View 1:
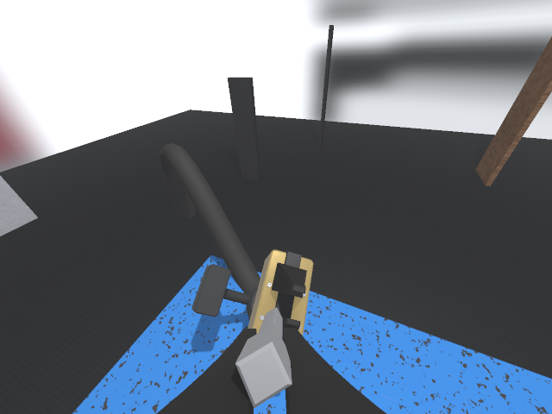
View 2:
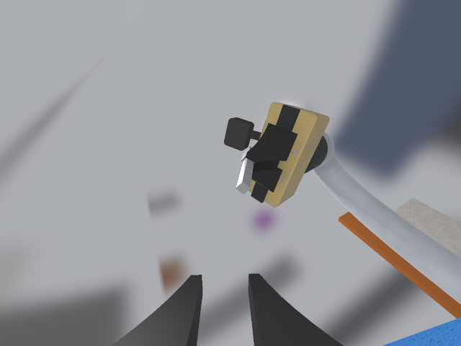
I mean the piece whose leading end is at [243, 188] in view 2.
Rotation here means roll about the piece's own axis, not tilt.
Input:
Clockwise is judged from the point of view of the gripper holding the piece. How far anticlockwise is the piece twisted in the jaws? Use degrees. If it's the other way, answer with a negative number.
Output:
+27
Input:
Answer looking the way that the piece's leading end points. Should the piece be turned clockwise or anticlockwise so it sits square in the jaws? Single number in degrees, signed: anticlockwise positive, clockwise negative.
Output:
-27
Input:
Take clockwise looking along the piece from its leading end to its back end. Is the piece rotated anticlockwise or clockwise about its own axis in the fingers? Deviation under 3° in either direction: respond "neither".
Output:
clockwise
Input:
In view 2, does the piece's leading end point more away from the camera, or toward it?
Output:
toward
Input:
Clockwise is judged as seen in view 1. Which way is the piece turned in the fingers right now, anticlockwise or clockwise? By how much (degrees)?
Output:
anticlockwise, 27°
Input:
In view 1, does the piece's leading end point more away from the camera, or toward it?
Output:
away
